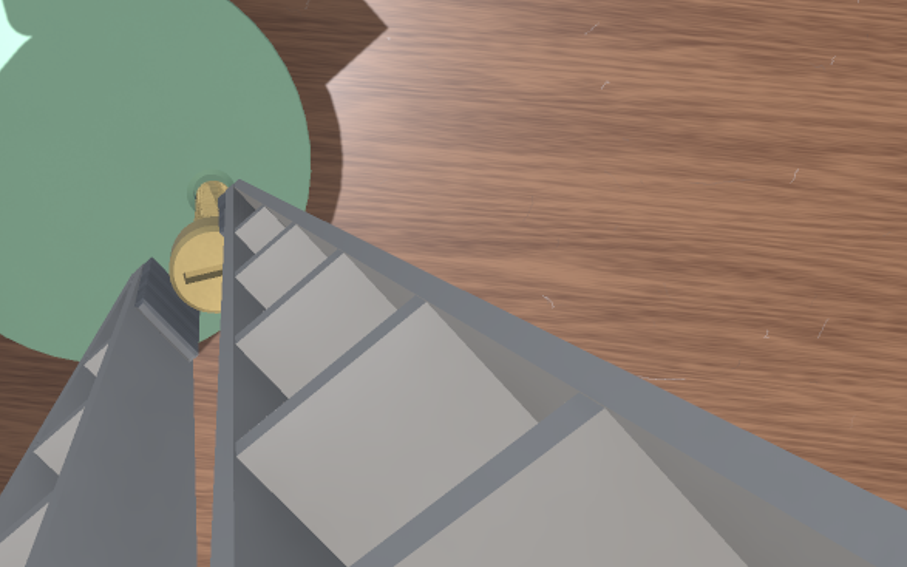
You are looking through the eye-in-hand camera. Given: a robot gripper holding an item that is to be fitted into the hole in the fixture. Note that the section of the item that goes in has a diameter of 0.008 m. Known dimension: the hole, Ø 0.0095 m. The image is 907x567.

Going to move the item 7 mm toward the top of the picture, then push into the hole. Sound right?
No. That move goes the wrong way. Move the item 7 mm toward the bottom of the picture. Then push it straight in.
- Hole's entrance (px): (211,193)
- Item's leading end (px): (213,197)
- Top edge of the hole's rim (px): (211,175)
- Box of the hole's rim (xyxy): [193, 175, 229, 210]
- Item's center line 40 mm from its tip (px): (214,254)
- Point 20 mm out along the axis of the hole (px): (213,211)
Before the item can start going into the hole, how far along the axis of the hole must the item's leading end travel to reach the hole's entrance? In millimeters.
Unclear from nearly end-on: roughly 28 to 51 mm. A side view would help.
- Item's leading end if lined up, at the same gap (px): (215,229)
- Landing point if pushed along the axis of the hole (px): (210,166)
